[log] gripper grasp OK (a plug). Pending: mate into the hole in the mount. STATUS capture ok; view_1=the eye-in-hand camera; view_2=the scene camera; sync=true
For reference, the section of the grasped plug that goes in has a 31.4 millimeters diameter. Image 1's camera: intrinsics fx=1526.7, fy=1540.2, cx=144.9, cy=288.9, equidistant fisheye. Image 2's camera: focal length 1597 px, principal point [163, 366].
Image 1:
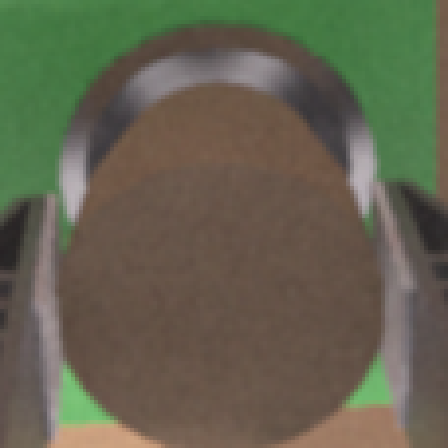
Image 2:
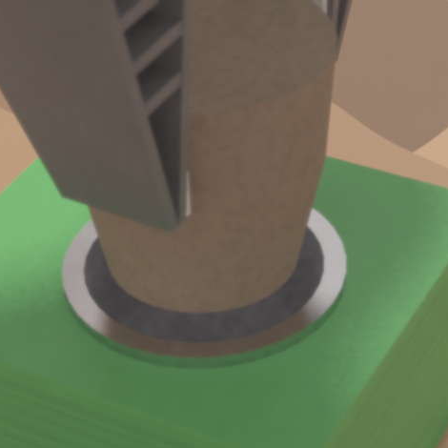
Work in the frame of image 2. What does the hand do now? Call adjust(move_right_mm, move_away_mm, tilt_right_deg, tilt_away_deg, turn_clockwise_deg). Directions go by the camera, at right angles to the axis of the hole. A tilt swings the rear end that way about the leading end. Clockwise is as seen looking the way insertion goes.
adjust(0.1, -0.1, -1, -2, 0)
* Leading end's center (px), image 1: [218, 181]
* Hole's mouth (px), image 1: [218, 175]
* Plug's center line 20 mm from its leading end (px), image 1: [219, 262]
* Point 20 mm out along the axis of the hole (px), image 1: [226, 254]
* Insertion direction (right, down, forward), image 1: [0.00, -0.48, 0.87]
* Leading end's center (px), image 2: [202, 253]
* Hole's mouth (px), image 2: [203, 263]
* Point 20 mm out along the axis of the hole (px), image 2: [196, 135]
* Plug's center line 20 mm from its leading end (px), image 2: [198, 121]
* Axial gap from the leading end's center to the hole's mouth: 1.5 mm
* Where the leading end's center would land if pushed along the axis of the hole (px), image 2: [203, 263]
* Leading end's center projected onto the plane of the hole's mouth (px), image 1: [218, 175]
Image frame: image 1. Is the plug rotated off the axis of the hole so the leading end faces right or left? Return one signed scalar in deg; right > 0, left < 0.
2
